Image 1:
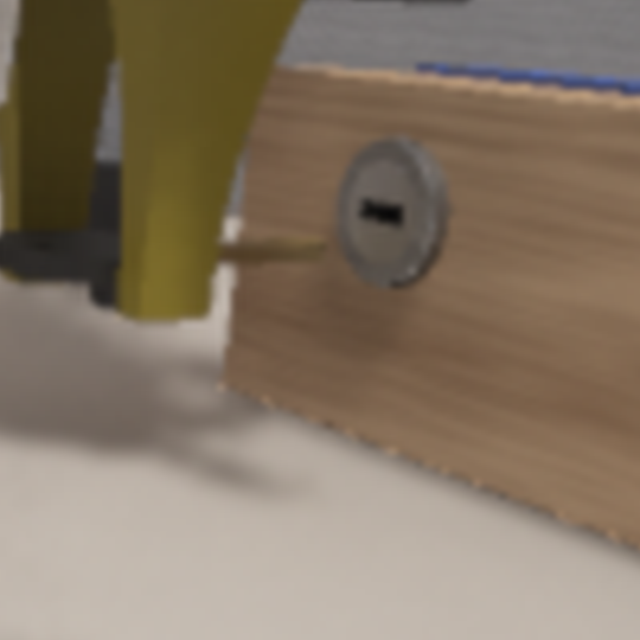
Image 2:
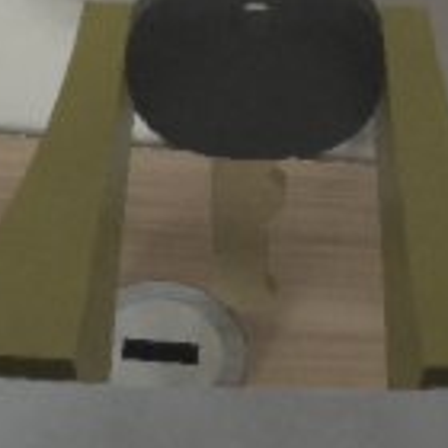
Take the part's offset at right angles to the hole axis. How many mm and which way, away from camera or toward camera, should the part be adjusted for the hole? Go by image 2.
7.6 mm toward the camera.
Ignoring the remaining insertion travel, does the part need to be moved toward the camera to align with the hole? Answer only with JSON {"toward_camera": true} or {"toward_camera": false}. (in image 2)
{"toward_camera": true}
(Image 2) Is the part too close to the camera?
No.
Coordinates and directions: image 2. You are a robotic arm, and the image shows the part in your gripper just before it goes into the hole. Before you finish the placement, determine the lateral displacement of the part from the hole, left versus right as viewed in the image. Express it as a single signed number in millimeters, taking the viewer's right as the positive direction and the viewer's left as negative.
+9.8 mm
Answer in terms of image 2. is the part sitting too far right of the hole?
yes
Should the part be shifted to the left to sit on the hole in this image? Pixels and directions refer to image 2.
Yes
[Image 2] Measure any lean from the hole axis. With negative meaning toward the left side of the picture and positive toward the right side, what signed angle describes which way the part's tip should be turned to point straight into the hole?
-5°
